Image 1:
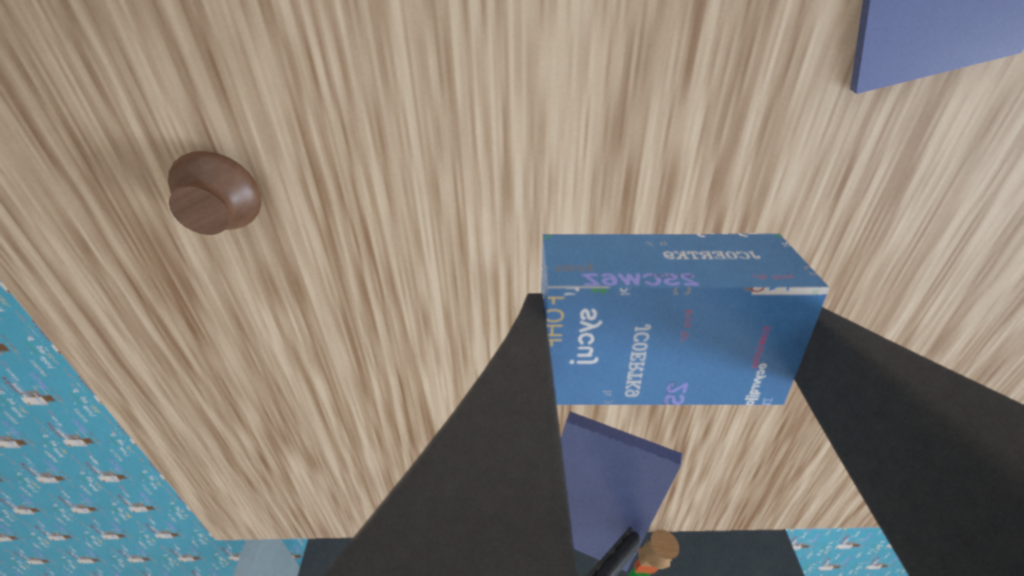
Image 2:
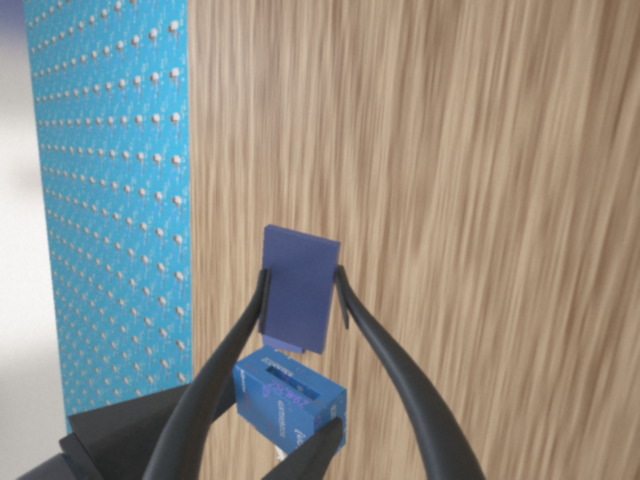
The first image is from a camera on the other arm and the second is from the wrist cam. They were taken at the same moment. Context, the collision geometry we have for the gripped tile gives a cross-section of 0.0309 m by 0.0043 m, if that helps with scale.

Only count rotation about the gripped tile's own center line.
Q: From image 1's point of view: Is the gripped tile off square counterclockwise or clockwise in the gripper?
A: counterclockwise

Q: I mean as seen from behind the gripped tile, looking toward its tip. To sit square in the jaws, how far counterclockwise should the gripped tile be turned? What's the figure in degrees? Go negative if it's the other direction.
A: 25

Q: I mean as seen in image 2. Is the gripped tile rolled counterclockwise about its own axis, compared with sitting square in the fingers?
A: no

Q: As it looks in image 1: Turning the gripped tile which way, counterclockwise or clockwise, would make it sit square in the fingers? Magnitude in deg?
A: clockwise, 25°
